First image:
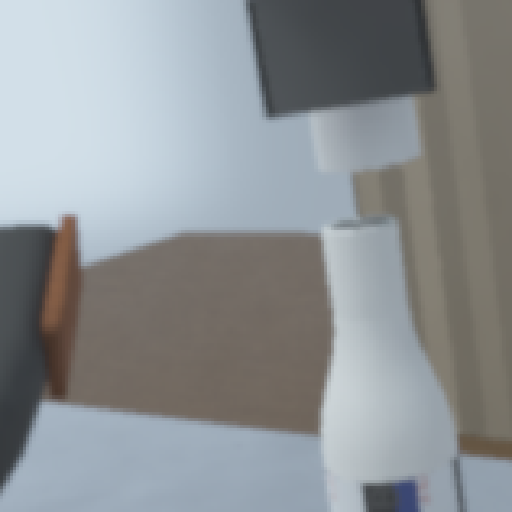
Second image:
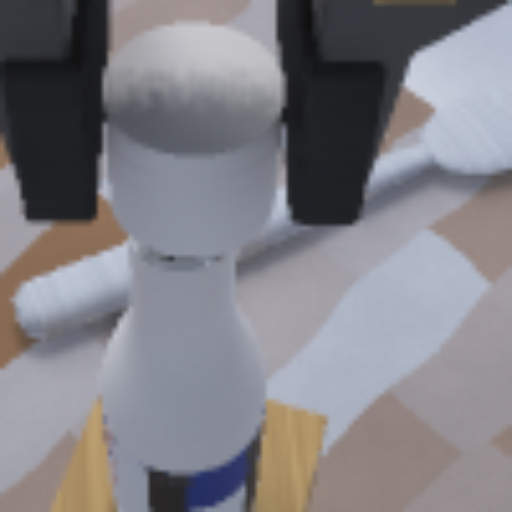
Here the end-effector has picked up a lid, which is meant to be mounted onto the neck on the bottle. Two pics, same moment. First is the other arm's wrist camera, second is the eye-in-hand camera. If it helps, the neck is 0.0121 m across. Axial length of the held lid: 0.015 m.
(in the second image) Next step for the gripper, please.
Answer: Move the lid 1.1 mm to the left and 3.0 mm further from the camera. Then push it straight on.
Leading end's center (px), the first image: (369, 162)
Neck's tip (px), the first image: (358, 223)
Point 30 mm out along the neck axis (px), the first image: (333, 38)
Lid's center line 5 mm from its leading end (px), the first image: (364, 131)
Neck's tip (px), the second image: (182, 223)
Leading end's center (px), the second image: (192, 192)
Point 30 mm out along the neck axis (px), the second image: (180, 23)
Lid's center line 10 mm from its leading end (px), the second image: (193, 125)
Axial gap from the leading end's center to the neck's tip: 9.5 mm
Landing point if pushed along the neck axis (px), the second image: (192, 246)
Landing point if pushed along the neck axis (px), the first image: (377, 219)
